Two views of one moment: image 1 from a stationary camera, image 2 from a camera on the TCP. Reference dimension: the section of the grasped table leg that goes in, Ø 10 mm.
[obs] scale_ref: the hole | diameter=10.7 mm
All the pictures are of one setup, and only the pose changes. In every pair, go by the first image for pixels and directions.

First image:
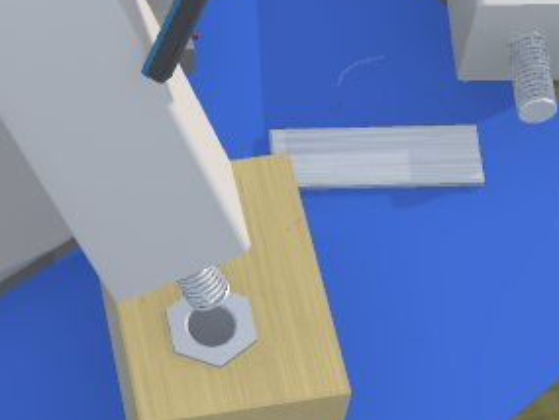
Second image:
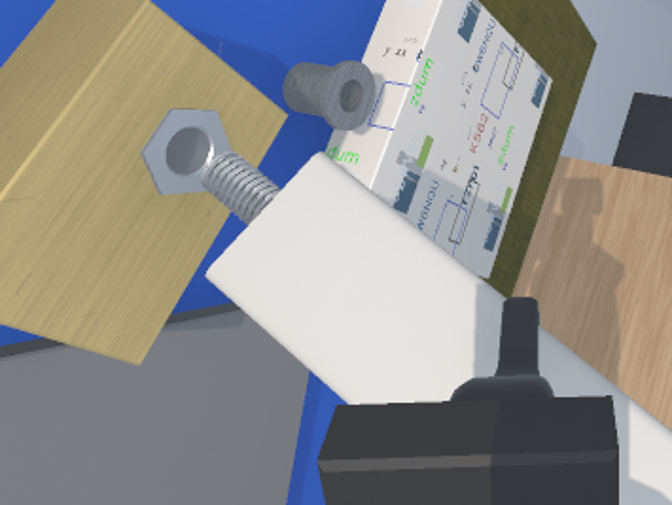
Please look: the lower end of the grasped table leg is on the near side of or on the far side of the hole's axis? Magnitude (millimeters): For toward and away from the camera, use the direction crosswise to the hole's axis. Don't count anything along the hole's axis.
2 mm to the far side
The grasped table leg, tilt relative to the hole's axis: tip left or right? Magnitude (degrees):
25° right
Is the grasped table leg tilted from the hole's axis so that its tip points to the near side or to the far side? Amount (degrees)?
11° to the near side
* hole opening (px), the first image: [211, 324]

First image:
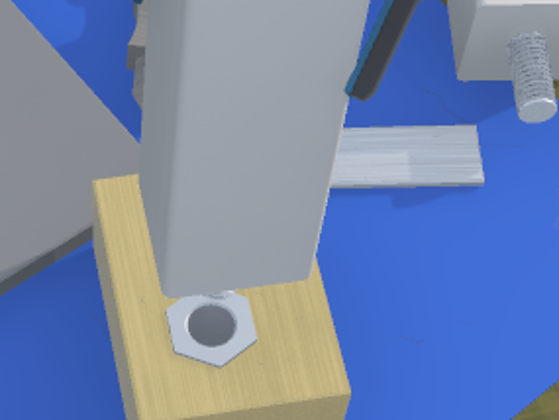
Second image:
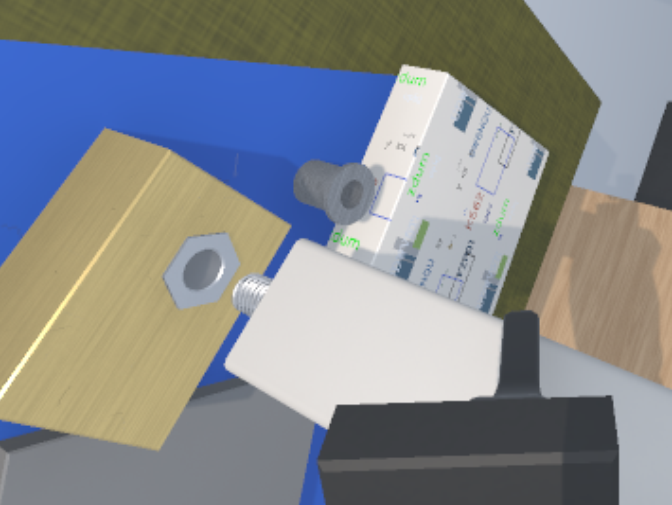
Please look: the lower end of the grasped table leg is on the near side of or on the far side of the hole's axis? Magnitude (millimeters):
0 mm
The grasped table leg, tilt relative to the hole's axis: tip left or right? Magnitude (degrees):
0°
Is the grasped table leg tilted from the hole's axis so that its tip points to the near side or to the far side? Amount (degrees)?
1° to the near side
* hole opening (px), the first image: [211, 324]
